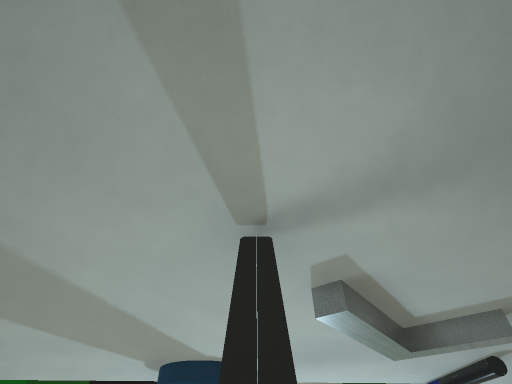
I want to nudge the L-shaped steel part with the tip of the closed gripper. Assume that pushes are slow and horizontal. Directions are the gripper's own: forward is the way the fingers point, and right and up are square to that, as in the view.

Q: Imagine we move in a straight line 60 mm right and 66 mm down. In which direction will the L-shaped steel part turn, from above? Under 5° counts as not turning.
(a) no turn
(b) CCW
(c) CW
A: a
